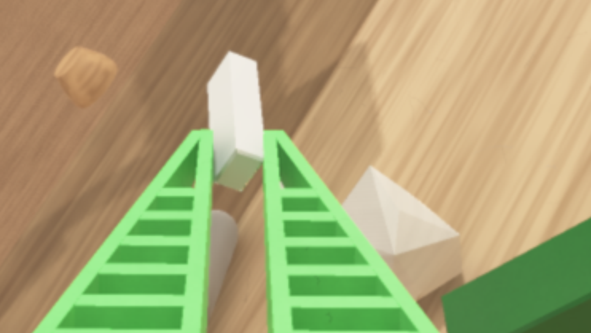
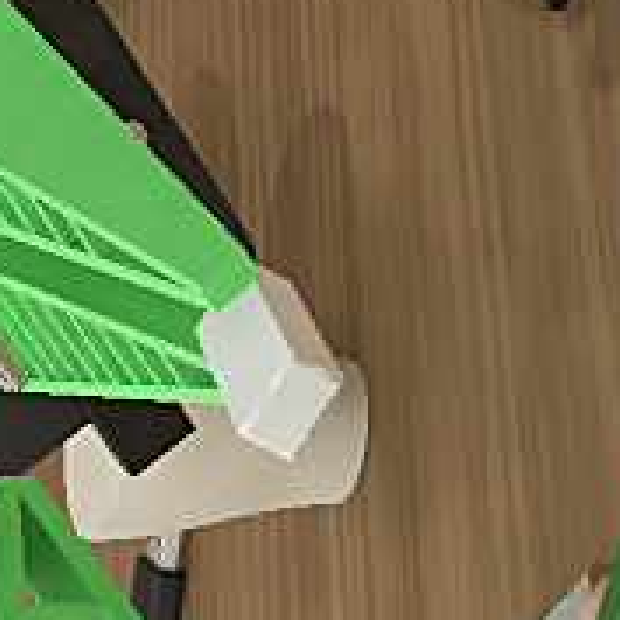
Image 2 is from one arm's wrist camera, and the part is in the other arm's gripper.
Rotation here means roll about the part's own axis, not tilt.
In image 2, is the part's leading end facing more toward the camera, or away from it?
Toward

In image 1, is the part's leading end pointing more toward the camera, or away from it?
Away

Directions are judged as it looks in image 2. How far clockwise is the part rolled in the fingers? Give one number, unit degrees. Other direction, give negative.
-28
